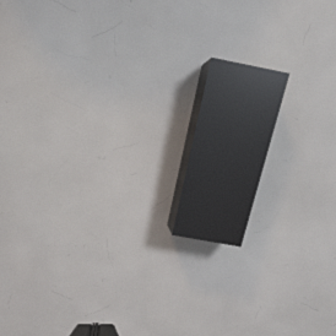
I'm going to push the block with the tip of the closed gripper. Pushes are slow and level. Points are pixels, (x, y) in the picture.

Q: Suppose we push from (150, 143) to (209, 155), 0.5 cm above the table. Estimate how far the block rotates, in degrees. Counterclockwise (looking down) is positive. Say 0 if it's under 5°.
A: 0
